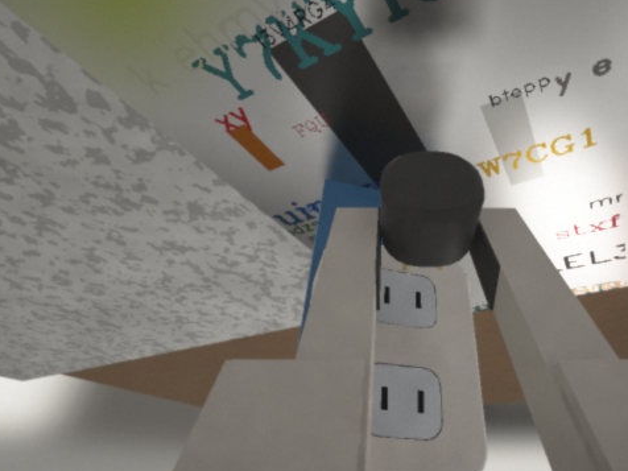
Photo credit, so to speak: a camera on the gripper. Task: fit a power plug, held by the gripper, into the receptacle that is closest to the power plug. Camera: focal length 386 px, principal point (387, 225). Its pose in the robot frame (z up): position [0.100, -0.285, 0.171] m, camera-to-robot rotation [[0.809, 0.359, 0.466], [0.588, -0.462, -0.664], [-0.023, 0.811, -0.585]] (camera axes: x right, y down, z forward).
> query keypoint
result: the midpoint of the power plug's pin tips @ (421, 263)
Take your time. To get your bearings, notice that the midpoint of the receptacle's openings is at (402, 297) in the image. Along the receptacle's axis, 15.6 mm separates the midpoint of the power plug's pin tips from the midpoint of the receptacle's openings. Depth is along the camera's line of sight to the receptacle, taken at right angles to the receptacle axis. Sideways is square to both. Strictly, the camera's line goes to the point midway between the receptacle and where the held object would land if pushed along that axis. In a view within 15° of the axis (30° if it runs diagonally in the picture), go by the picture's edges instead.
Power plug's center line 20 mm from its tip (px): (426, 230)
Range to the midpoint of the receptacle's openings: 15.1 cm
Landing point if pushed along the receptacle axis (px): (407, 282)
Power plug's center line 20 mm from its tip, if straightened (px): (444, 234)
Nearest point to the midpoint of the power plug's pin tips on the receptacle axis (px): (417, 279)
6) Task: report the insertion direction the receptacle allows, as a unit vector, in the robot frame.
[0.32, -0.95, 0.00]
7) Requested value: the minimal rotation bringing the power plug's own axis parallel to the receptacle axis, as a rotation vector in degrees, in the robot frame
[2, 1, -18]
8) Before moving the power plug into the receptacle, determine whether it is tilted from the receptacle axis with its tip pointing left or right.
Right
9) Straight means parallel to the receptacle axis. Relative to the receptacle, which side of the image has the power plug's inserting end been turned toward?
Right
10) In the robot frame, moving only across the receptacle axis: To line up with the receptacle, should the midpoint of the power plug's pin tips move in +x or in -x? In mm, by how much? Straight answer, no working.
1.7 mm -x
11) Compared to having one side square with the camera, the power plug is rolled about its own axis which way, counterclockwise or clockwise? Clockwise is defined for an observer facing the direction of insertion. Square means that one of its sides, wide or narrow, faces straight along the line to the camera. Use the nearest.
Counterclockwise
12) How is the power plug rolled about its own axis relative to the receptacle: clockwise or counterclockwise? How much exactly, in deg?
1° counterclockwise
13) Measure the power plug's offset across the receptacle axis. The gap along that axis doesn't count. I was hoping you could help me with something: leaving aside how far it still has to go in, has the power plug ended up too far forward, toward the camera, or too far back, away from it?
back
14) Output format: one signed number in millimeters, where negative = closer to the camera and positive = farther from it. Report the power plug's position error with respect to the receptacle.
6.6
